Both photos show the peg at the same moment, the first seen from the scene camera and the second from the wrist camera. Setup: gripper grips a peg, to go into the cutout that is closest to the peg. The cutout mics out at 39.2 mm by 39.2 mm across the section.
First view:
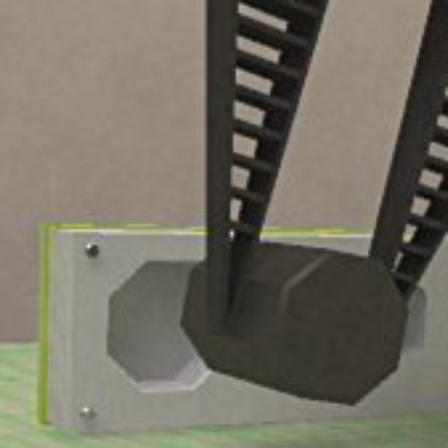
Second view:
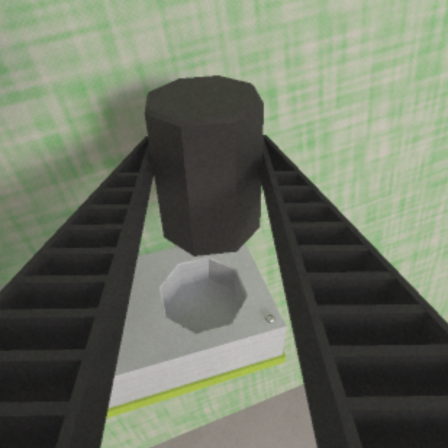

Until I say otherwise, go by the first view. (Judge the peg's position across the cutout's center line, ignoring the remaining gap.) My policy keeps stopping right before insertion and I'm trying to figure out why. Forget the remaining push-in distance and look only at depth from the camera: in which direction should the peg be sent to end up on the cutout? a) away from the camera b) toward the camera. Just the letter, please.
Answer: a

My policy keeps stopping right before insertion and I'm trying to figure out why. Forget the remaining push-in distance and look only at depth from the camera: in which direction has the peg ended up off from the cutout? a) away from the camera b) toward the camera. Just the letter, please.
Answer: b

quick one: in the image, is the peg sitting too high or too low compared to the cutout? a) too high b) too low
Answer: a
